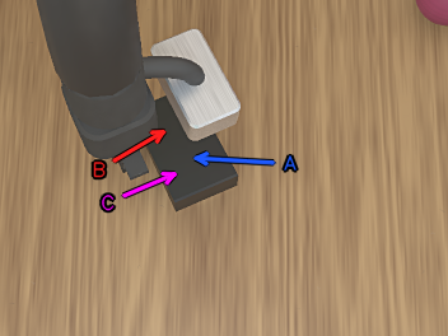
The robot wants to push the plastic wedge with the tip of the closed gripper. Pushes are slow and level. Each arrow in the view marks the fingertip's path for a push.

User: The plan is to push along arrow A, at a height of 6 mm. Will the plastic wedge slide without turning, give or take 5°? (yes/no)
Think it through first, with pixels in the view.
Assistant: The push goes from (272, 162) to (196, 158).
In the view, it goes mostly left.
The center of mass is at (188, 157).
The push's line passes through the center of mass.
Pushing left, through the center of mass, slides it with almost no turn.
Answer: yes
